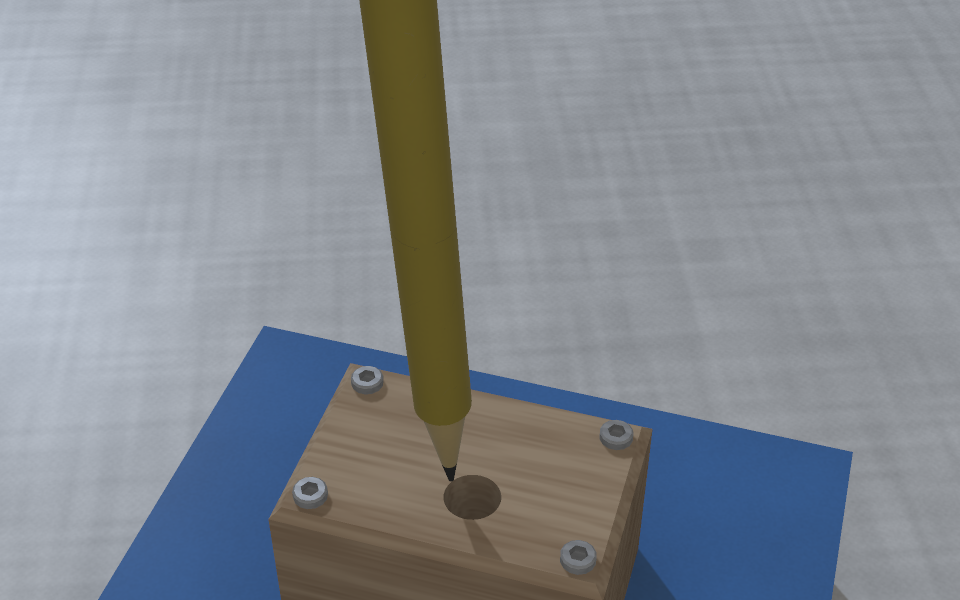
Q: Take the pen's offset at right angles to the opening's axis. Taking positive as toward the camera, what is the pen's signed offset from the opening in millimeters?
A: -1.7 mm
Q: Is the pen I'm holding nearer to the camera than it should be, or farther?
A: It's farther than it should be.
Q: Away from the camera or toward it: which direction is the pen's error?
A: Away from the camera.
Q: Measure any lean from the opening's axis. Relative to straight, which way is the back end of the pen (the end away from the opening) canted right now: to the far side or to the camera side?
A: Camera side
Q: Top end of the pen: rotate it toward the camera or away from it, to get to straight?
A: Away
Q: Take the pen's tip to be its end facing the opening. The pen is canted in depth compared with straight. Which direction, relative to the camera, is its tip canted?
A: Away from the camera
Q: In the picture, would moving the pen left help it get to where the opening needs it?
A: No
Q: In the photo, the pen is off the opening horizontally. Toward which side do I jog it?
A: The right side
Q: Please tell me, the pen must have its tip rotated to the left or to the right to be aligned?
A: To the left.
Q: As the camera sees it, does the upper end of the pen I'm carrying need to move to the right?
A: Yes
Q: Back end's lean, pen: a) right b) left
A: b
